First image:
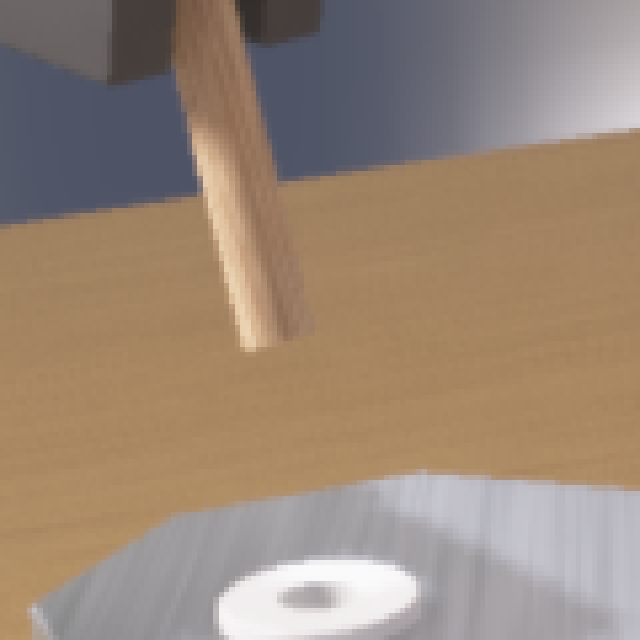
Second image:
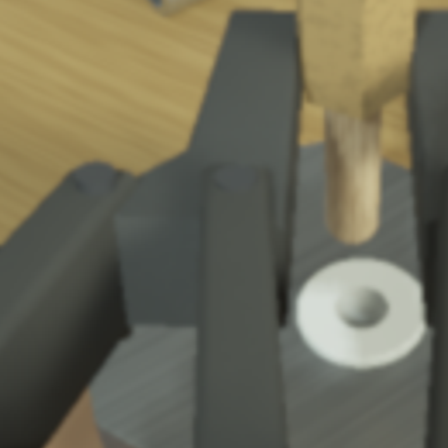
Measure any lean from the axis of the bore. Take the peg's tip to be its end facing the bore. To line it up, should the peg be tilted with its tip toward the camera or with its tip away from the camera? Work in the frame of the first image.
Tilt it 8° with its tip away from the camera.

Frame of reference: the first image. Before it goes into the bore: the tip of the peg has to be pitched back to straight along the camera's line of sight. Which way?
Away from the lens

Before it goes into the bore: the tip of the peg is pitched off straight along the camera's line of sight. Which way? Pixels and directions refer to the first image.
Toward the lens

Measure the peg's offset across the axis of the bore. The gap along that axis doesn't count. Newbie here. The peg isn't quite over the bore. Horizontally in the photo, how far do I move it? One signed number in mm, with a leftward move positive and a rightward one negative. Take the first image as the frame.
-1.6 mm

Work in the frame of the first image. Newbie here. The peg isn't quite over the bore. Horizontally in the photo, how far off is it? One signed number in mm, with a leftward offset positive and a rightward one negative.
+1.6 mm

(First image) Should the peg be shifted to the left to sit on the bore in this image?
No

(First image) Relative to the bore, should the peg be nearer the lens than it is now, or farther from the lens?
Nearer

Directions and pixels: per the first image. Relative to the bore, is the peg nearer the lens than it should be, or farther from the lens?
Farther

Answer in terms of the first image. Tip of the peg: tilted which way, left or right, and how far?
8° to the right

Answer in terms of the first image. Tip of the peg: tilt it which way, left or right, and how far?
8° to the left

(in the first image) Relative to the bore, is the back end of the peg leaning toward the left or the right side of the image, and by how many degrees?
Toward the left side, 8 degrees
